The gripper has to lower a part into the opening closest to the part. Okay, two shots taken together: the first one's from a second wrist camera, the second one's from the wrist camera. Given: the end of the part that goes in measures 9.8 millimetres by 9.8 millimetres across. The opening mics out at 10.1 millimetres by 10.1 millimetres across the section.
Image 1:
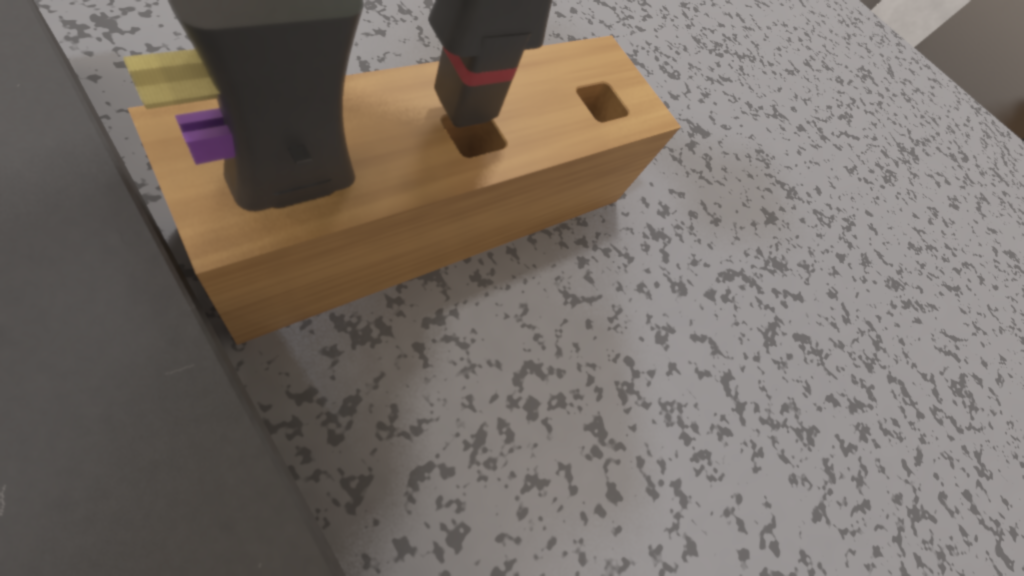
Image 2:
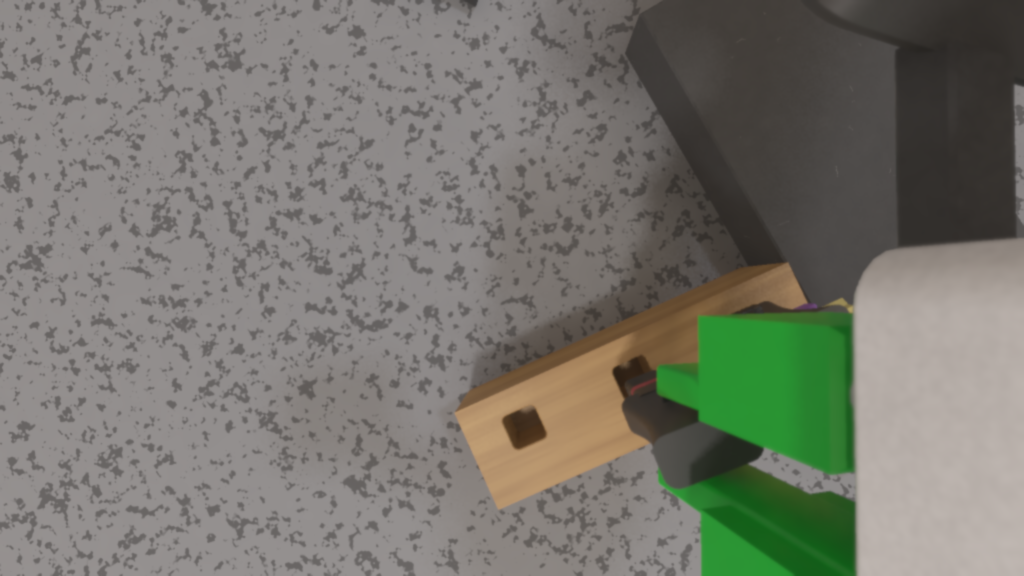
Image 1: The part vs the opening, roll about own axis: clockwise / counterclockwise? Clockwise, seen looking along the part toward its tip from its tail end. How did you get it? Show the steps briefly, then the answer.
Across its tip, its midline runs from (445, 112) to (481, 106)
Matched to the opening, that would run from (446, 113) to (481, 105)
So it's rolled about 2° clockwise
So: Clockwise

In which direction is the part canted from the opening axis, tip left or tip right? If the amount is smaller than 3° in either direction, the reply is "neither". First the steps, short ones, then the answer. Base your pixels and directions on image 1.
Tip at (464, 109)
20 mm back along its center line: (493, 11)
If it were straight, that would be at (493, 11)
The difference has a component of 0.0 px right
At about 6.82 px/mm, that's 0.0 / 6.82 = 0.0 mm
Its tail end leans asin(0.0 / 20) = 0° that way
So: neither

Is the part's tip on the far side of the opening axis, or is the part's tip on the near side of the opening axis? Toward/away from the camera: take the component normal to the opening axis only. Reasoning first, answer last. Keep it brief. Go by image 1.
Image 1: tip at (464, 109), opening at (474, 131)
Image 2: tip at (645, 390), opening at (635, 378)
Let g be the gap along the axis, d the offset away from image 1's camera, and s the offset to the right in image 1
s ≈ -3.1 mm
In image 1 it looks 3.0 mm out along the axis: 0.71 g + 0.7 d + 0.02 s = 3.0
In image 2 it looks 0.6 mm across the axis (down is positive): 0.91 d + 0.41 s = 0.6
Solving: g = 2.3 mm, d = 2.1 mm
So: Far side

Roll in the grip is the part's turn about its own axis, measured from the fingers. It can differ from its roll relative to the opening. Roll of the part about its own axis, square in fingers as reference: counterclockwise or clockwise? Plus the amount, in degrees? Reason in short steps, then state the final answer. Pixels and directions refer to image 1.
Across its tip, its midline runs from (445, 112) to (481, 106)
Square in the fingers, that would run from (444, 106) to (483, 112)
So it's rolled about 22° counterclockwise
So: 22° counterclockwise

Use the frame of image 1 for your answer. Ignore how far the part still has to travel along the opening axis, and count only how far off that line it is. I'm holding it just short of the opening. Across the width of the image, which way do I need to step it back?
To the right.
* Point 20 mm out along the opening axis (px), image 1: (506, 41)
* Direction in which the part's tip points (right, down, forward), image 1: [-0.31, 0.42, 0.86]
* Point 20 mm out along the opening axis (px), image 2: (652, 393)
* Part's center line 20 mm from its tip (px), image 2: (665, 408)
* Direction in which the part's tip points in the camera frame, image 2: [0.05, 0.00, 1.00]
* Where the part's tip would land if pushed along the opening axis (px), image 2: (643, 388)
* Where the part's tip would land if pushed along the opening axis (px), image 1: (461, 118)
